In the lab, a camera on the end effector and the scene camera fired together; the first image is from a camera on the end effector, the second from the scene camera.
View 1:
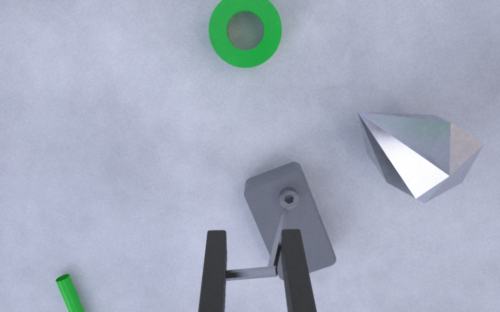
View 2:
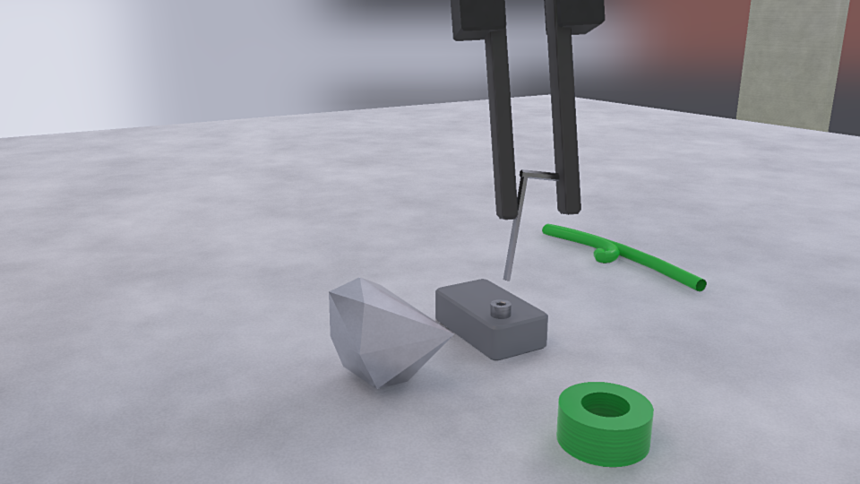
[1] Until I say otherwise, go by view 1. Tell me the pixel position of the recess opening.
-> (289, 199)
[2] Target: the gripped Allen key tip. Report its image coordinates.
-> (284, 211)
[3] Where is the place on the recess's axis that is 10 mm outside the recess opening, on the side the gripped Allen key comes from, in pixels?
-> (291, 209)
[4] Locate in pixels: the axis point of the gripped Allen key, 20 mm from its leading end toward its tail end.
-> (279, 236)
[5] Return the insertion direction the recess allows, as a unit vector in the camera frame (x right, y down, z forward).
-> [0.03, -0.25, 0.97]
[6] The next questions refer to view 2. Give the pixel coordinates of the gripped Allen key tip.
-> (506, 279)
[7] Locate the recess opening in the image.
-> (500, 303)
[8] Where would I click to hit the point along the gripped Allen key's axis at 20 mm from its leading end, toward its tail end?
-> (515, 229)
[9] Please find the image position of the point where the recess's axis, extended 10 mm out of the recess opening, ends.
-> (501, 279)
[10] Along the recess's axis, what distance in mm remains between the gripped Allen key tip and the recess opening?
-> 9 mm
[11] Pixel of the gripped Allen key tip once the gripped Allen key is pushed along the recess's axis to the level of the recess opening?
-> (505, 302)
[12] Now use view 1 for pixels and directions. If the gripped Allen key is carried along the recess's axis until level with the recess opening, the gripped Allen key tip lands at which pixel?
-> (283, 202)
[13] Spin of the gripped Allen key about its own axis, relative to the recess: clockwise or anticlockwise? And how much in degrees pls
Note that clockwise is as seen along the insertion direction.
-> Can't tell exactly from this view: somewhere between 14 deg clockwise and 19 deg anticlockwise. A closer look or another angle would help.
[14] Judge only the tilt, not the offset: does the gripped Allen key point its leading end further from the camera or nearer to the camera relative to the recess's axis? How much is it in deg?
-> 2 deg nearer
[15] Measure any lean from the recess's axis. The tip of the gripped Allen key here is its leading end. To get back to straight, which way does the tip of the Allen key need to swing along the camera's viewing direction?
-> Away from the camera
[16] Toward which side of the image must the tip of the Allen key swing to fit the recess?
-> Left
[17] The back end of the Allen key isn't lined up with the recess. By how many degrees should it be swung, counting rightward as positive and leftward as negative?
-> +9°
